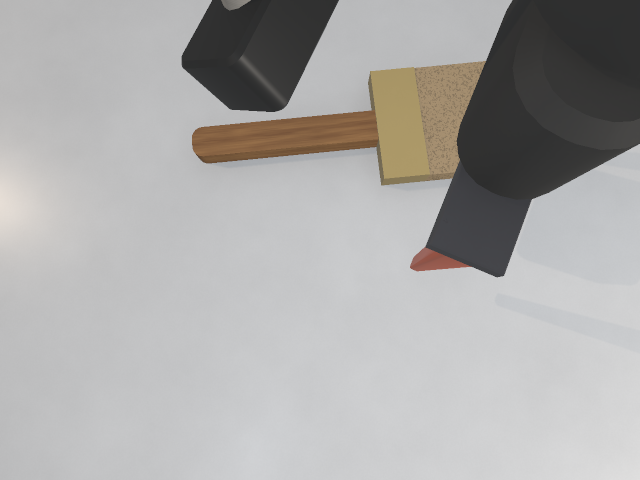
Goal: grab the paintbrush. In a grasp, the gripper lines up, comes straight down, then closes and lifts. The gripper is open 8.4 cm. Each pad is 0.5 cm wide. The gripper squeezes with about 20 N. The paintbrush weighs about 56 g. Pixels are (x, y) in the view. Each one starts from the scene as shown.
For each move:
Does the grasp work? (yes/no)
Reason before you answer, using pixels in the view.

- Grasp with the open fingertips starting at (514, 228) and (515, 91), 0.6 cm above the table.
Way in: clear.
Between the pads: nothing. They close 0.4 cm to the side of it.
Answer: no

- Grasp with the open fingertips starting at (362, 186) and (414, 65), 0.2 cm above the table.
Way in: clear.
The fingers overlap it by 1.1 cm from their tips.
Width at the pads: 5.6 cm
Once gripped, the pads press on it about 30° from head-on.
Weight: about 56 g
Center of mass: (385, 127), 0.9 cm horizontally from the middle of where it's gripped
The pads can hold that.
Answer: yes

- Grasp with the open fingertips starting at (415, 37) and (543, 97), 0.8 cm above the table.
Way in: clear.
The fingers overlap it by 0.4 cm from their tips.
They meet a corner or a slope.
That's too steep for friction to hold.
Answer: no

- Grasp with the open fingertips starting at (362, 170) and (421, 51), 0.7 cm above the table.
Way in: clear.
The fingers overlap it by 0.6 cm from their tips.
Width at the pads: 5.1 cm
Once gripped, the pads press on it about 15° from head-on.
Weight: about 56 g
Center of mass: (385, 127), 1.0 cm horizontally from the middle of where it's gripped
The pads can hold that.
Answer: yes

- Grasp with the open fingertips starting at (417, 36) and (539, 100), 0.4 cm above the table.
Way in: clear.
The fingers overlap it by 0.8 cm from their tips.
They only catch its edge, so the first finger pushes it aside.
Answer: no

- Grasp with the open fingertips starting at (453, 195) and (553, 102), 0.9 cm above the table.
Way in: clear.
The fingers overlap it by 0.3 cm from their tips.
They meet a corner or a slope.
That's too steep for friction to hold.
Answer: no
